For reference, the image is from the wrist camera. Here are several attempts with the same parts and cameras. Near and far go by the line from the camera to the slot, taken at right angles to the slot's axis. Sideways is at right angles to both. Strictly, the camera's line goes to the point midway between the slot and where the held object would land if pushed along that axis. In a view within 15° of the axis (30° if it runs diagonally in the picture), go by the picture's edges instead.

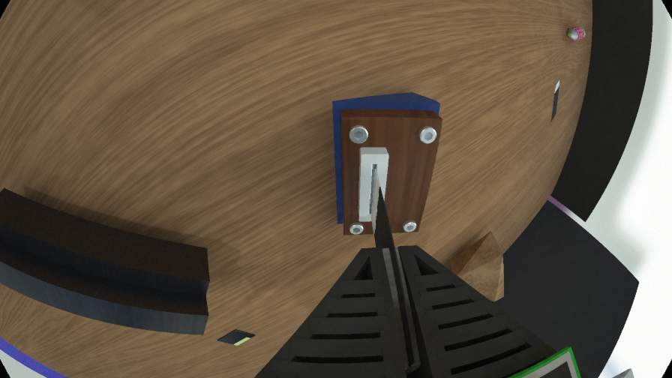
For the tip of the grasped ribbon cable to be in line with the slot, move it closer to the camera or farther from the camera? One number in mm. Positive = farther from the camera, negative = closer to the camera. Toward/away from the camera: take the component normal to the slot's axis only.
0.0

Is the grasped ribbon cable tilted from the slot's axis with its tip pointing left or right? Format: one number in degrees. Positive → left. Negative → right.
0.0

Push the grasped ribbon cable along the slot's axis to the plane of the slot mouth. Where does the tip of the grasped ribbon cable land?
x=372, y=191

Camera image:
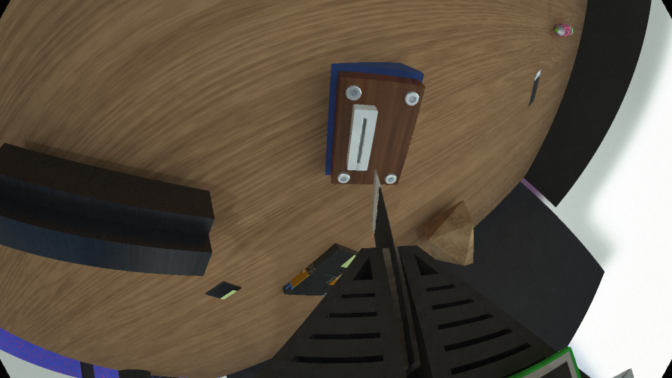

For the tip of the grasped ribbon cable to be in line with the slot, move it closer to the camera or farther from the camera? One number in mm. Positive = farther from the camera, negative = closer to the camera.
-5.8

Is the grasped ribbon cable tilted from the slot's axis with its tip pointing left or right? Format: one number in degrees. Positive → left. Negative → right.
-1.1

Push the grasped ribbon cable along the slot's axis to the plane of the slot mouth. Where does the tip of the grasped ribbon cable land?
x=363, y=153

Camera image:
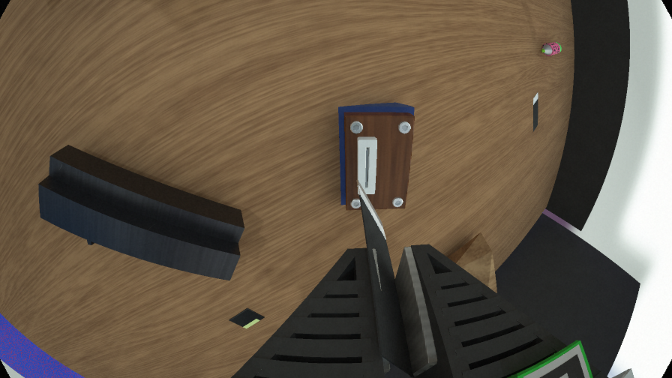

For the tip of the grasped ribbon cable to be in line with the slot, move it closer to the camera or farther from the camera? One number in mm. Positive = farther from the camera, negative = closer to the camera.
3.1

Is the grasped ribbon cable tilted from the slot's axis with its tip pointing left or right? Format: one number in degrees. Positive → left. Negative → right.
0.0

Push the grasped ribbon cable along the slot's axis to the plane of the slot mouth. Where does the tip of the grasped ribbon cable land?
x=361, y=164

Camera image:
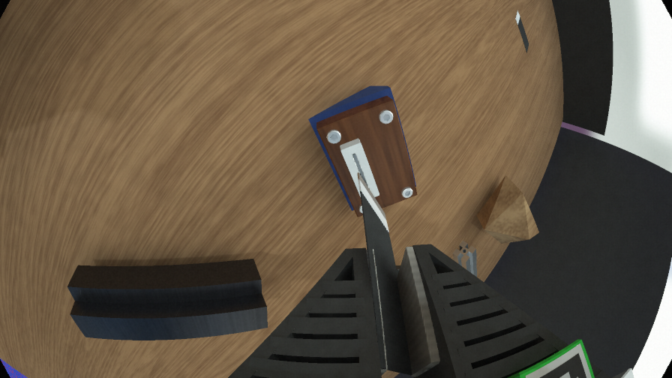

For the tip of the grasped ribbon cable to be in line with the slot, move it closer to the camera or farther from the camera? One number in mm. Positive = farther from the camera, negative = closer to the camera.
6.0

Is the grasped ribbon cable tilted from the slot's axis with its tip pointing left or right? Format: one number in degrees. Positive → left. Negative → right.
-5.4

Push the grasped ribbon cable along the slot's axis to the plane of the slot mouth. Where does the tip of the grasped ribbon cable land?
x=360, y=162

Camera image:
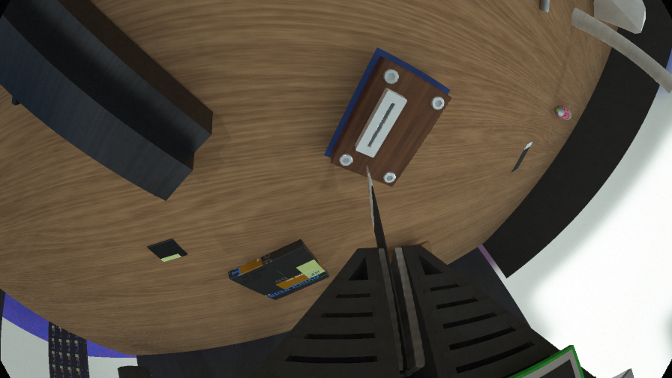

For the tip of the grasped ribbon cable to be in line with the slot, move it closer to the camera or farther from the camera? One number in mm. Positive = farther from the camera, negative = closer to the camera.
-10.4

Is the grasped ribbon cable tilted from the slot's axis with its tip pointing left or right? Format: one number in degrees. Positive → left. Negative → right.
2.1

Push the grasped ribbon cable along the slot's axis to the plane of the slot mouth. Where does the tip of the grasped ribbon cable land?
x=363, y=153

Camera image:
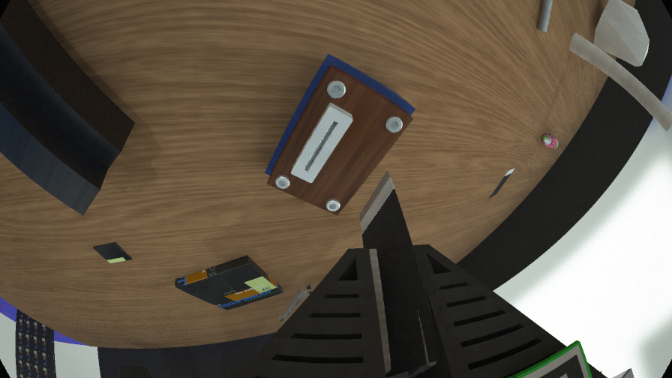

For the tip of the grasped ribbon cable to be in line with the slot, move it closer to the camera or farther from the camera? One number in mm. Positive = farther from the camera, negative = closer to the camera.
-14.6

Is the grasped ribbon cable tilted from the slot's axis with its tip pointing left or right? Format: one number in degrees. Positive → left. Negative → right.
0.6

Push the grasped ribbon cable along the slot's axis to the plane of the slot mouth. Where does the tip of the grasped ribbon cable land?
x=370, y=179

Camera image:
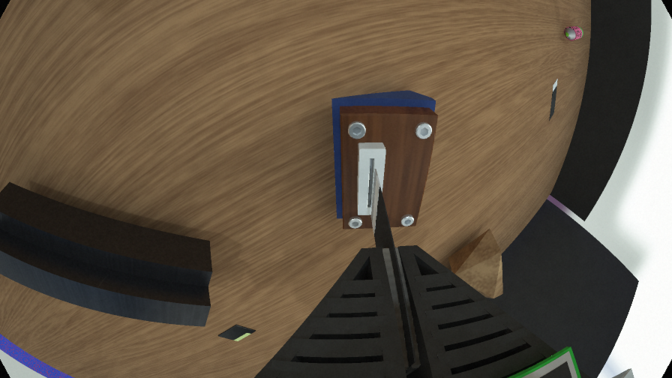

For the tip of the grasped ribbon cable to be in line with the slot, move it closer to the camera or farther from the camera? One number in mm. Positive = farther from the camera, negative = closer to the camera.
-0.1

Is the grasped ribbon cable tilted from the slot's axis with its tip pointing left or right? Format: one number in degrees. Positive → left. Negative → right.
0.0

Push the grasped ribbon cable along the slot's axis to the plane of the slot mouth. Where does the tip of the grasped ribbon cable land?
x=371, y=185

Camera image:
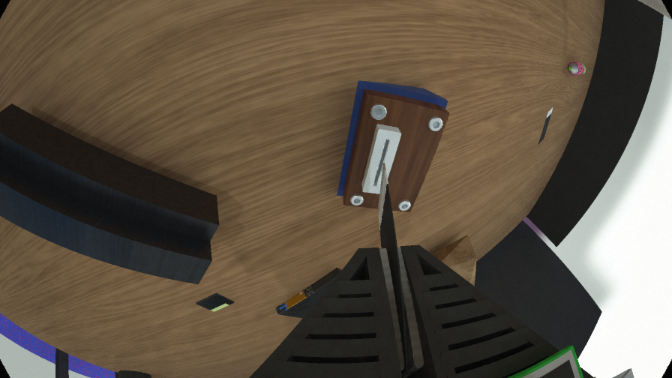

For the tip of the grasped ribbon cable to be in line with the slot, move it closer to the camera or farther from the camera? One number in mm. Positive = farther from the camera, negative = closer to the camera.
1.1

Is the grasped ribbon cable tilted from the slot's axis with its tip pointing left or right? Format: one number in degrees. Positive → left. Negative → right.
-3.5

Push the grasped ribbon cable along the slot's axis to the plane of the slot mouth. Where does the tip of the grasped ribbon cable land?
x=375, y=163
